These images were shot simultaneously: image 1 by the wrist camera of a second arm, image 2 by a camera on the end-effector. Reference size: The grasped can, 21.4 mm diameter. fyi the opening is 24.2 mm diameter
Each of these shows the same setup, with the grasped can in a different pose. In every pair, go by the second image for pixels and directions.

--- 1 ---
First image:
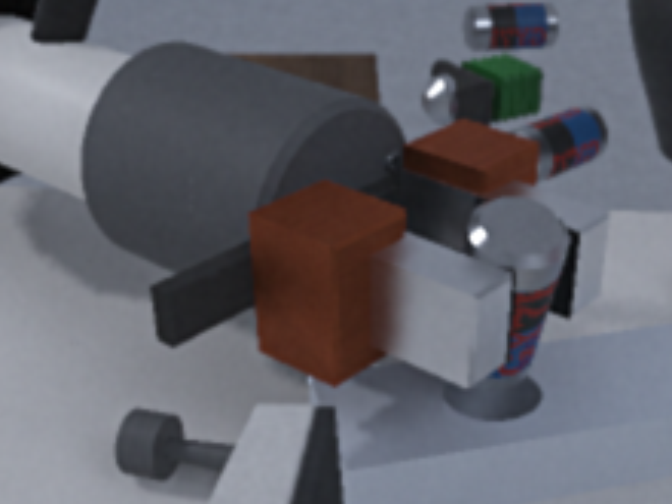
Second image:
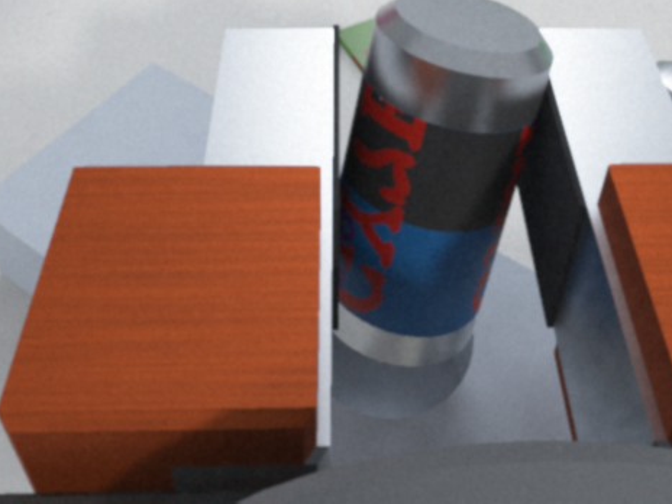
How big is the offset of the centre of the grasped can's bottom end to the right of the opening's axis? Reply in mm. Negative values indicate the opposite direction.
0.3
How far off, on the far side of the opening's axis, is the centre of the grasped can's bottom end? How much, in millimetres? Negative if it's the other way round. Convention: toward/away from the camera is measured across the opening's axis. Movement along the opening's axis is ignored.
-2.4
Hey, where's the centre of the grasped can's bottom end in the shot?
(392, 315)
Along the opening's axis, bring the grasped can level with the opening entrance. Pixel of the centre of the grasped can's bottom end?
(389, 348)

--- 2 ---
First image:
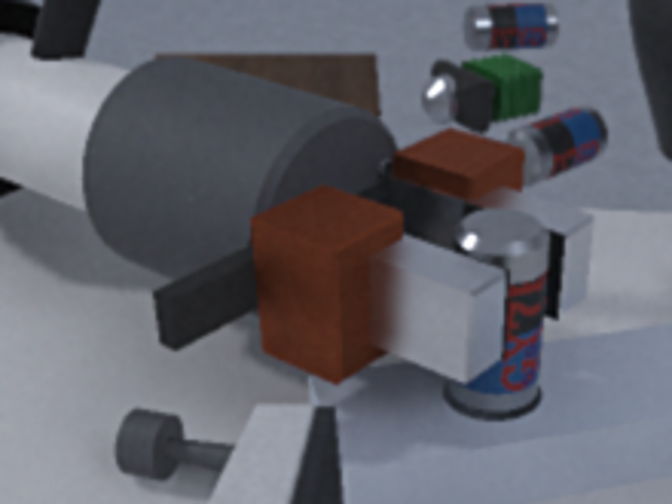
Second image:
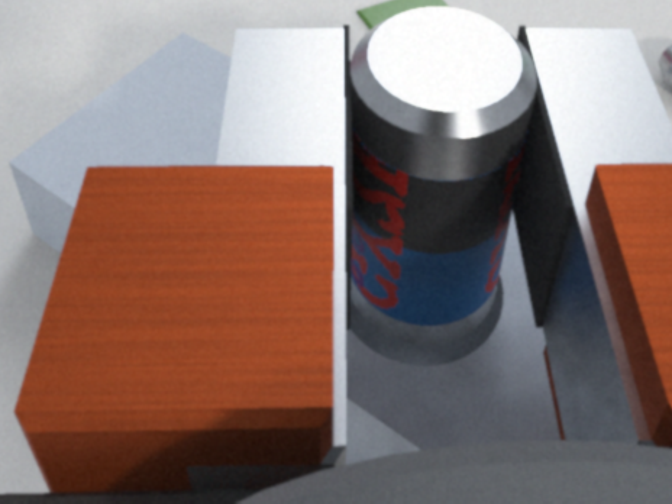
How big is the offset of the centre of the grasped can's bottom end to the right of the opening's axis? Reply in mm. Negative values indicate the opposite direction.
0.1
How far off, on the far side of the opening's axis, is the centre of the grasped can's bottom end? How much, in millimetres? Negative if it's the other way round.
0.4
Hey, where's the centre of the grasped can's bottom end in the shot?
(420, 282)
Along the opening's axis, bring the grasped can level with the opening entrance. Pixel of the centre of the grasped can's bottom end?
(420, 283)

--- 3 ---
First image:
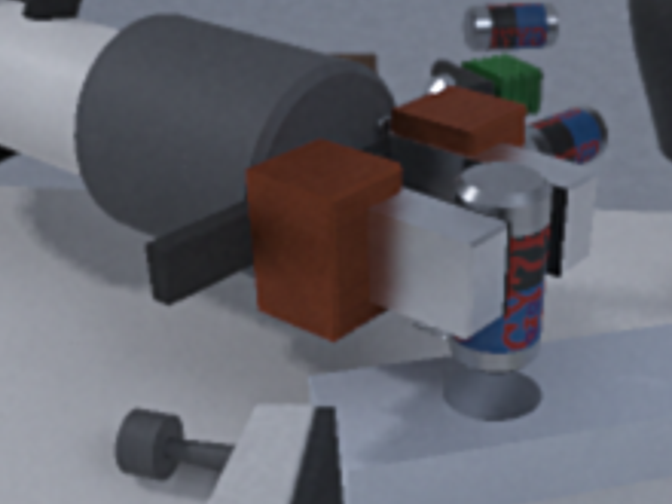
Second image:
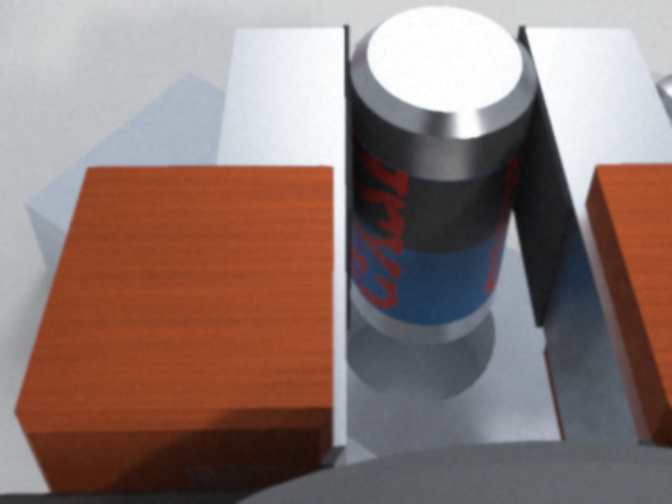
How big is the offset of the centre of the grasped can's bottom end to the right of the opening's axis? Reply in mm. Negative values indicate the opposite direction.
0.0
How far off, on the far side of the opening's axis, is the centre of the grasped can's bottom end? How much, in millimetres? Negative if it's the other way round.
0.0
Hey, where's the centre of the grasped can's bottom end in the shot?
(420, 282)
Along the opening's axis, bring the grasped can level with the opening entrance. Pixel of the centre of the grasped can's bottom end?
(416, 324)

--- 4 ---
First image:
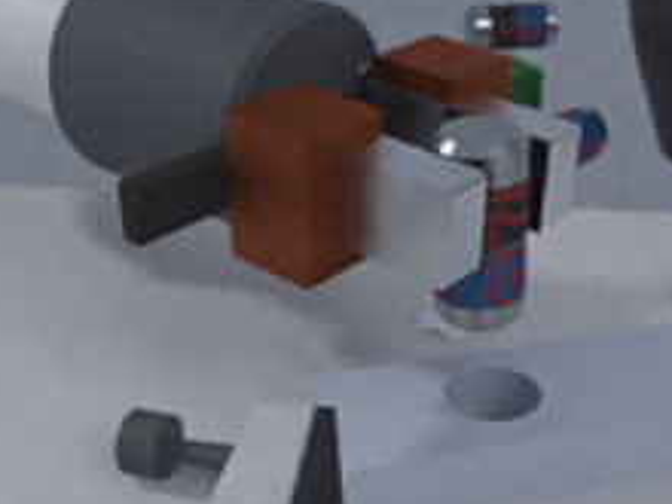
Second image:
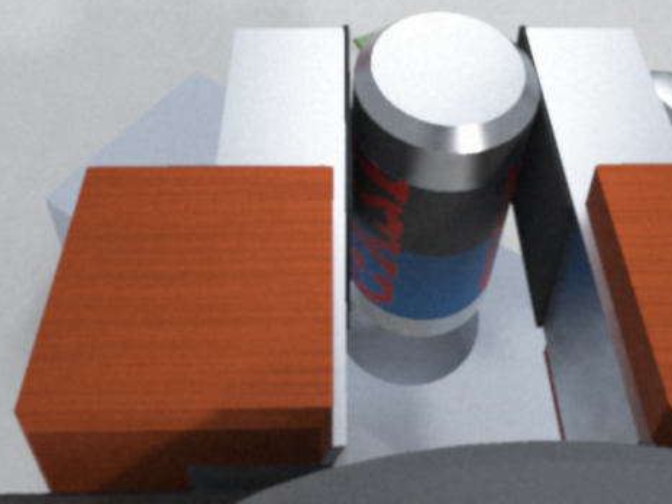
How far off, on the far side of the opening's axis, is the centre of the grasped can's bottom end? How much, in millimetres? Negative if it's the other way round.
-5.0
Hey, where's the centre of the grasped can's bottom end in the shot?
(413, 272)
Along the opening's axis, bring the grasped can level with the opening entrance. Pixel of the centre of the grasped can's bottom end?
(406, 342)
